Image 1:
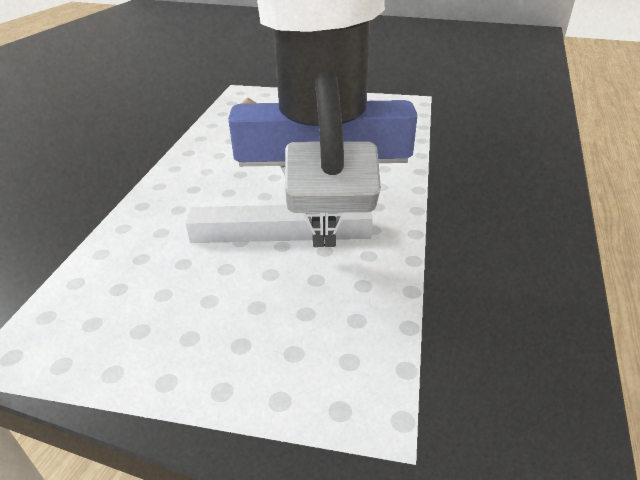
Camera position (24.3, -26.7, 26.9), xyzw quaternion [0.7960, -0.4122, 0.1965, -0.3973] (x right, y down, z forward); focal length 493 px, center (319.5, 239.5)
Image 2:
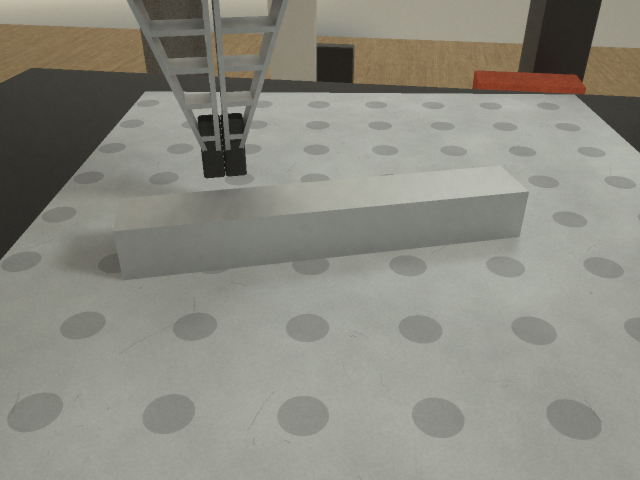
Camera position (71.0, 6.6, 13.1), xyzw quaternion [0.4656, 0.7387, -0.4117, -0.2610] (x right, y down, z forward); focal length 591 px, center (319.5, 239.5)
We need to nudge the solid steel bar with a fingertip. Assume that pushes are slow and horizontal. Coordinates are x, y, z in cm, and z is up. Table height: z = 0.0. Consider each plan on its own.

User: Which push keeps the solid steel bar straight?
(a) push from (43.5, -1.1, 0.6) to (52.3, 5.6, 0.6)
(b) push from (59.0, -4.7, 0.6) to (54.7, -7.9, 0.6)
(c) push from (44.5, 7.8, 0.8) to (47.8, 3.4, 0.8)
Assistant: (c)

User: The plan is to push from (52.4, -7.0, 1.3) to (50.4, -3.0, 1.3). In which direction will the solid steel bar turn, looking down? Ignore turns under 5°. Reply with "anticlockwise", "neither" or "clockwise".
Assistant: neither

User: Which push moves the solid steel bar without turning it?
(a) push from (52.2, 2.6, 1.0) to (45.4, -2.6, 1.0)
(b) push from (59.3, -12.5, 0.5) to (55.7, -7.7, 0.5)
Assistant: (b)

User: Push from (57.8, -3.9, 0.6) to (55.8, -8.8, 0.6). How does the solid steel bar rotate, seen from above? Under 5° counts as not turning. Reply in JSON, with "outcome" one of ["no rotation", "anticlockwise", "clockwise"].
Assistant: {"outcome": "clockwise"}

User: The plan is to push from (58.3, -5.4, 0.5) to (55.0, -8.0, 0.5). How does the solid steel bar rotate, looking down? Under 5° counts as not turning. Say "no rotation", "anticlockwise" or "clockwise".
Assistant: clockwise
